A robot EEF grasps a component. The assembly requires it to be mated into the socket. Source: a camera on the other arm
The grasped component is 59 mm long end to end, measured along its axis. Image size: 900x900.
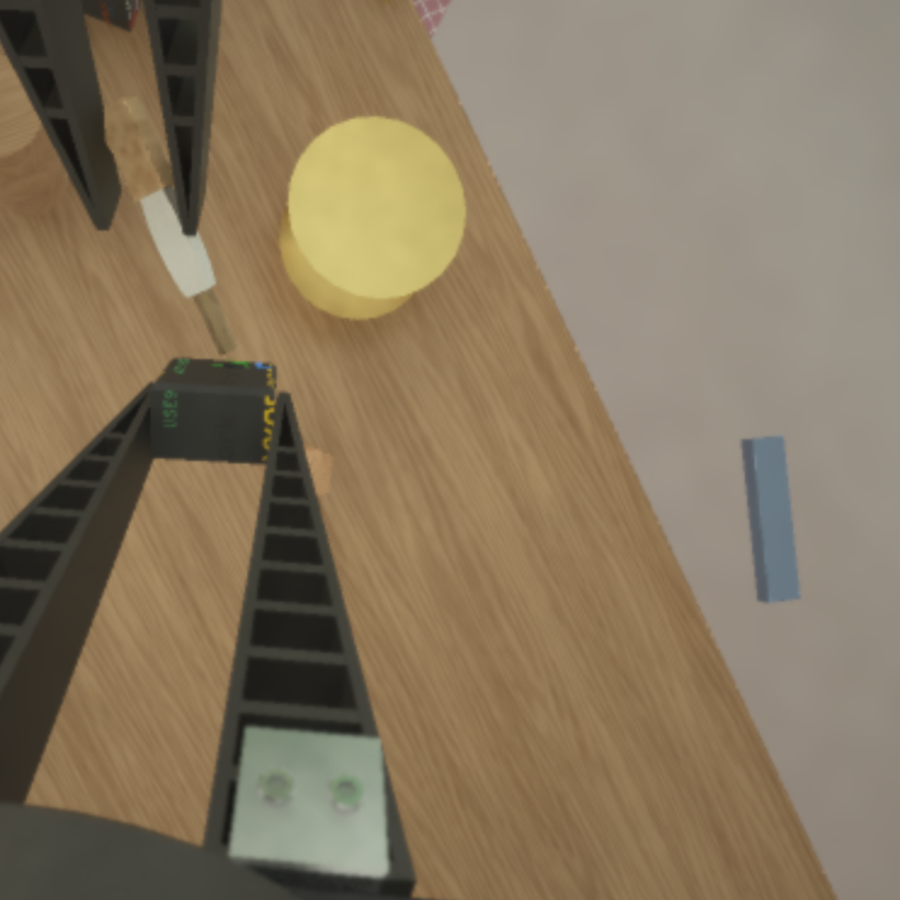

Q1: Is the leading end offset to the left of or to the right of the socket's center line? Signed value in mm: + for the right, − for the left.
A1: -1.1
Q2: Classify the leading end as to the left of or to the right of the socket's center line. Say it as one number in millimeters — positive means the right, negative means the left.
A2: -1.1
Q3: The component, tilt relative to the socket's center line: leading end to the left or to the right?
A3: right
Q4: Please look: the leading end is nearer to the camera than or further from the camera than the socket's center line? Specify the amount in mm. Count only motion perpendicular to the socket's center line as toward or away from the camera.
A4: Can't tell exactly from this view: somewhere between 2.0 mm nearer and 10.0 mm further. A closer look or another angle would help.
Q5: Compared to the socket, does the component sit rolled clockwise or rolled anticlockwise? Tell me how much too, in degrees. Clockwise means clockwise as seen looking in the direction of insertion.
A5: Can't tell exactly from this view: somewhere between 30° clockwise and 25° anticlockwise. A closer look or another angle would help.
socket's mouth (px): [233, 366]
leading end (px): [229, 350]
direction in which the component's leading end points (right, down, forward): [0.39, 0.84, 0.38]
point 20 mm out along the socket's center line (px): [235, 286]
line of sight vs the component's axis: 80°
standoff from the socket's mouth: 3.9 mm
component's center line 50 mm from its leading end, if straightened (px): [234, 130]
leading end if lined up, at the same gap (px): [233, 351]
